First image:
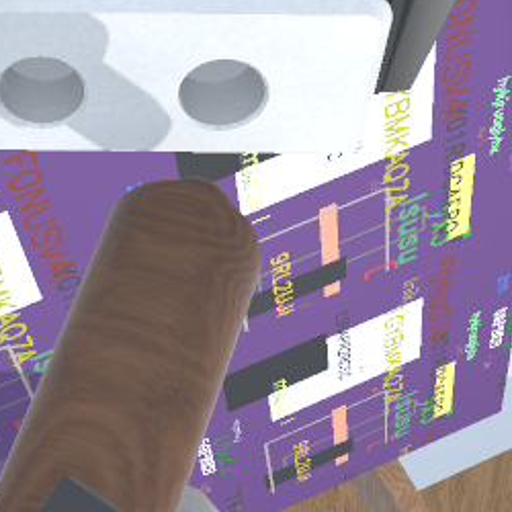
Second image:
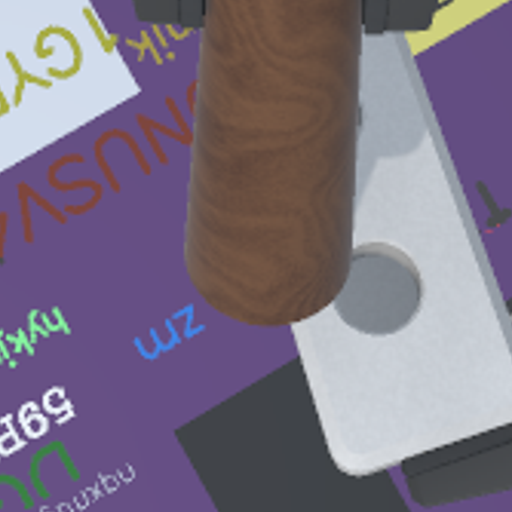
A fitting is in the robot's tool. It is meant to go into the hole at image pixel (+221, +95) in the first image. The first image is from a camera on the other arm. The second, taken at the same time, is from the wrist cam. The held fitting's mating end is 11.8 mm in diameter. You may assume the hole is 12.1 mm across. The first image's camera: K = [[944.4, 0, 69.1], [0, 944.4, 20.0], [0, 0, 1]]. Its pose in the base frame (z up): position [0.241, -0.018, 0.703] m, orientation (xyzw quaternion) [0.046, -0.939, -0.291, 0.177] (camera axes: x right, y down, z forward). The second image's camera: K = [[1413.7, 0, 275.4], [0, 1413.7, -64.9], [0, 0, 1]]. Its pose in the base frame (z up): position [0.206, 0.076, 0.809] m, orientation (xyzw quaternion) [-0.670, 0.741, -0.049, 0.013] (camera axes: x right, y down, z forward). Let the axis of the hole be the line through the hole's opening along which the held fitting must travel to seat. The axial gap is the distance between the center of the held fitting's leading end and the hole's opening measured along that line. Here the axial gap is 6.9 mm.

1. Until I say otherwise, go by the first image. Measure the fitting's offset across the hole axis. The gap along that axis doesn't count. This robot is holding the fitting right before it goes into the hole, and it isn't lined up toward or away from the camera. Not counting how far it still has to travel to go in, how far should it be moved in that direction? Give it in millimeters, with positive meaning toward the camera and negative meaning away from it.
+13.8 mm

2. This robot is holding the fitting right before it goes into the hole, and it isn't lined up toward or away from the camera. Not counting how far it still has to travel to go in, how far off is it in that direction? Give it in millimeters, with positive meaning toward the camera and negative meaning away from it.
-13.8 mm

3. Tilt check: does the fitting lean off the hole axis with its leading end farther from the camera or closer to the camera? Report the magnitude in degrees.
14° farther

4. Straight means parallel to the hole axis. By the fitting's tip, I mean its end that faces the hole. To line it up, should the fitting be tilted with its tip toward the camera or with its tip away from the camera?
Tilt it 14° with its tip toward the camera.

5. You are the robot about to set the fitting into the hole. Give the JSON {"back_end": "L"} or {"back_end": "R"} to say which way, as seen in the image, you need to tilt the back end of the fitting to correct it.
{"back_end": "R"}

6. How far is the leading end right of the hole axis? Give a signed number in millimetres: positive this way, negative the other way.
-5.5

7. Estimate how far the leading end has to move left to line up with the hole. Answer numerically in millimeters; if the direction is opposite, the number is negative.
-5.5
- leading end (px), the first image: (198, 205)
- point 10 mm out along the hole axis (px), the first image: (230, 145)
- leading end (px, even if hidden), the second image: (265, 291)
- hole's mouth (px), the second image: (377, 286)
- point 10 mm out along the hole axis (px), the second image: (379, 273)
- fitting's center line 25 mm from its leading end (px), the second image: (272, 182)
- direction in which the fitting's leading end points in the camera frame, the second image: [-0.04, 0.69, 0.72]
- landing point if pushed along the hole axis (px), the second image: (268, 299)
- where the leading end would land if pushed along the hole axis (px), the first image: (193, 171)

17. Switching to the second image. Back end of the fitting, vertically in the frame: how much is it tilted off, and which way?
21°, up

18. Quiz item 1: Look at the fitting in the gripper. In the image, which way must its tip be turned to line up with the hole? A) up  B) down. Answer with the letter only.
A
